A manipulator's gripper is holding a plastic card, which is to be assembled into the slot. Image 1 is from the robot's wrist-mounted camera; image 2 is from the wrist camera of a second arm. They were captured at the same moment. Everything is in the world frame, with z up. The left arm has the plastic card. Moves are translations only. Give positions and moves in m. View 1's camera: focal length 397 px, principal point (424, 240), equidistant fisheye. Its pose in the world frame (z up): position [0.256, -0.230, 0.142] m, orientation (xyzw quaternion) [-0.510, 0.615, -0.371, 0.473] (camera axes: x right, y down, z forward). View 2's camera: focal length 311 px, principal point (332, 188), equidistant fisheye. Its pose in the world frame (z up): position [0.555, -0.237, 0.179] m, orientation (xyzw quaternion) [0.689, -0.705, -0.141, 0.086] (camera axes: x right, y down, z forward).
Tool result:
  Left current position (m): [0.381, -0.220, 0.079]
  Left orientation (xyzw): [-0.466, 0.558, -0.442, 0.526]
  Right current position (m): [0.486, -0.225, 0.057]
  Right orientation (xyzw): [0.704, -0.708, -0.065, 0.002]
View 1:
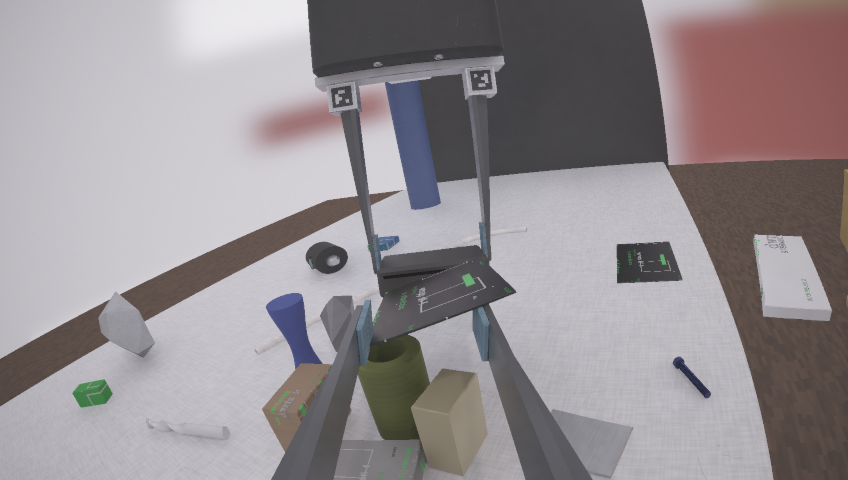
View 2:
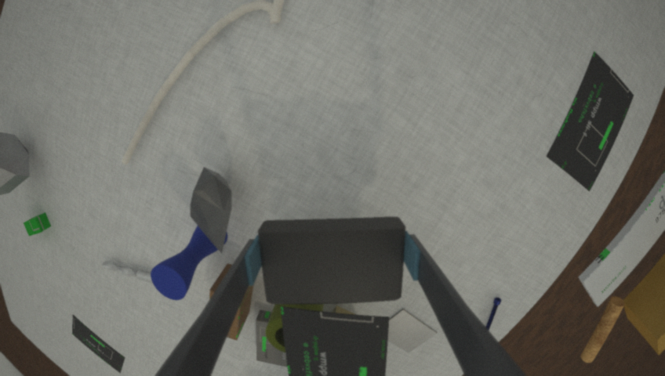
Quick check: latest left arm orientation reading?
[-0.466, 0.558, -0.442, 0.526]
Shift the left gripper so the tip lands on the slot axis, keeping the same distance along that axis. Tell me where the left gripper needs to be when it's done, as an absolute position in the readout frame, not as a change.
[0.381, -0.220, 0.079]
